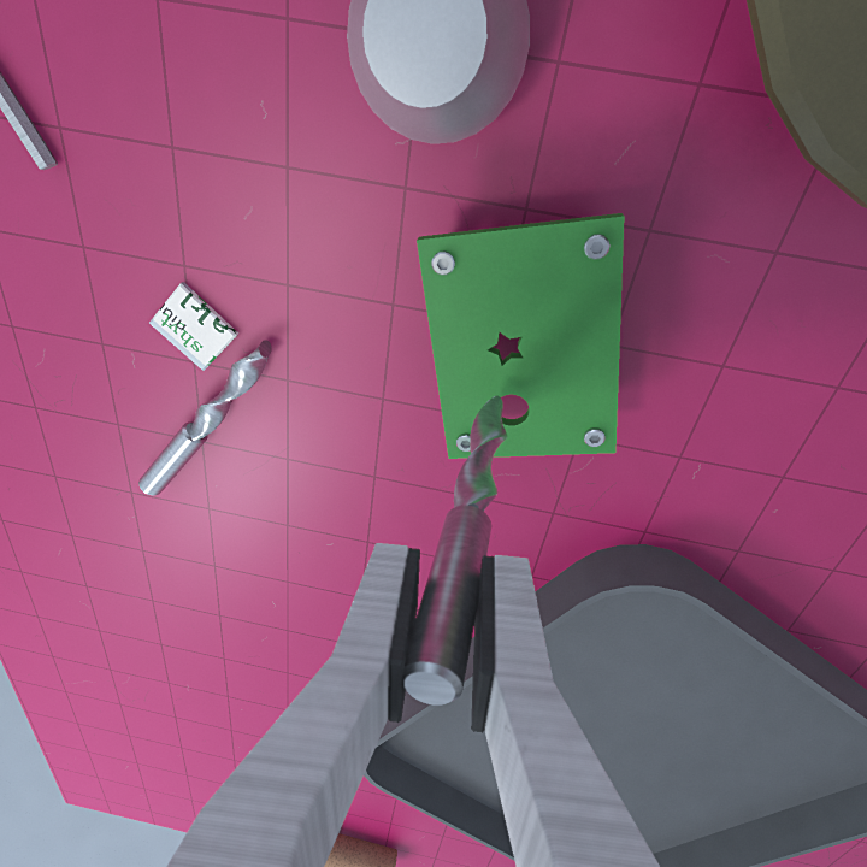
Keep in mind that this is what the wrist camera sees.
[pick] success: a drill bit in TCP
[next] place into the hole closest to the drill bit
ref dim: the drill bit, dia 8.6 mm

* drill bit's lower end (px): (494, 410)
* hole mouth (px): (511, 410)
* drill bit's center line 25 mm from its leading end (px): (481, 468)
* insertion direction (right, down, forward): [0.15, -0.52, 0.84]
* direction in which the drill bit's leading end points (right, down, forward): [0.21, -0.52, 0.83]
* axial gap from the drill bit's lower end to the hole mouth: 7.2 mm
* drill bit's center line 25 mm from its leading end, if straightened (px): (488, 469)
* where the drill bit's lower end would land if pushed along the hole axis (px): (496, 396)

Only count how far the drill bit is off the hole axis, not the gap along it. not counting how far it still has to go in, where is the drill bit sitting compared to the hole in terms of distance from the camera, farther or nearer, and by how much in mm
nearer, 3.6 mm

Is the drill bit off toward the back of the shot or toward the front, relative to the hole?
Toward the front
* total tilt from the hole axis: 4°
